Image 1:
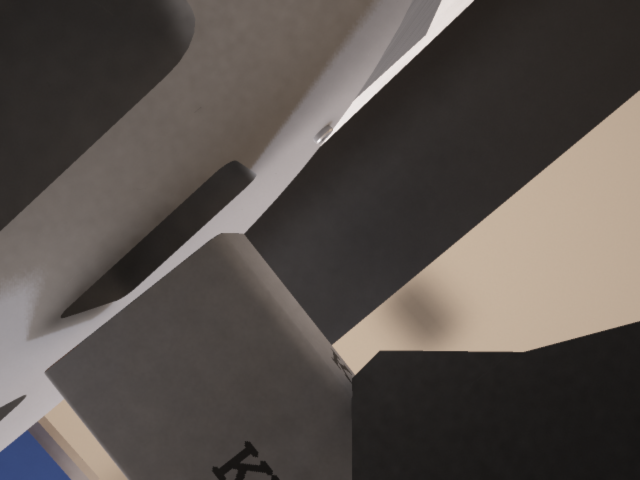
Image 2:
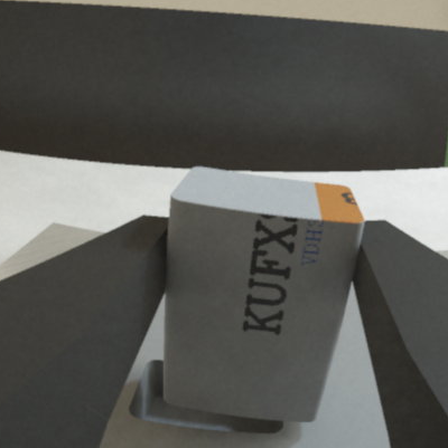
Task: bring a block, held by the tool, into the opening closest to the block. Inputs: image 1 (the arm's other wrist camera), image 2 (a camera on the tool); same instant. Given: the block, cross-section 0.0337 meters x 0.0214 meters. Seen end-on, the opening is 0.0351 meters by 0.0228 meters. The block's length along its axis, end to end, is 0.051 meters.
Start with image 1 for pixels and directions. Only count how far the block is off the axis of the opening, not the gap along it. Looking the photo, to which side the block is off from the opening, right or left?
Left
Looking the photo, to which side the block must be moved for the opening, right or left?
Right
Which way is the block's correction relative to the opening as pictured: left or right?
Right
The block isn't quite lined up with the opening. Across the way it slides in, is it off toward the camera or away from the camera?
away
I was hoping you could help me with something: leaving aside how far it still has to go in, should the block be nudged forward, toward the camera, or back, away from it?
forward
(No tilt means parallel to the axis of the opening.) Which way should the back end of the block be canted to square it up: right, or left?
It should be canted right.
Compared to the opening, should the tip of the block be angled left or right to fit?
Left.
